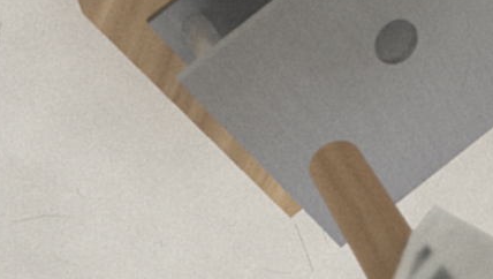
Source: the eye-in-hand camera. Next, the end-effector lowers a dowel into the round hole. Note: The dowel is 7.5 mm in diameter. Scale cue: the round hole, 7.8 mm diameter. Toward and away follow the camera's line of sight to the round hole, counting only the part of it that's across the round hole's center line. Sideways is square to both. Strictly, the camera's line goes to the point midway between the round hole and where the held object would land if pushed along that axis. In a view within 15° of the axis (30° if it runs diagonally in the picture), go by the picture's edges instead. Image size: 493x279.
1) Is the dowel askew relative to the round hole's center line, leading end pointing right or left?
right

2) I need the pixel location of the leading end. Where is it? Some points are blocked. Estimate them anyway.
[333, 160]

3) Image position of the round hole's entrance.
[396, 42]

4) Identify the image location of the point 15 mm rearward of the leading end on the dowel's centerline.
[374, 228]

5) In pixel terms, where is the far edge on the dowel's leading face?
[345, 171]

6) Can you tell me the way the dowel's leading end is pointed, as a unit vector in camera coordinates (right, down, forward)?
[-0.42, -0.59, 0.69]

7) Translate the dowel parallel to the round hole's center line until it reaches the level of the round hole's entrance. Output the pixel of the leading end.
[283, 93]

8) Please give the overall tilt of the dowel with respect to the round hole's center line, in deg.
3 degrees
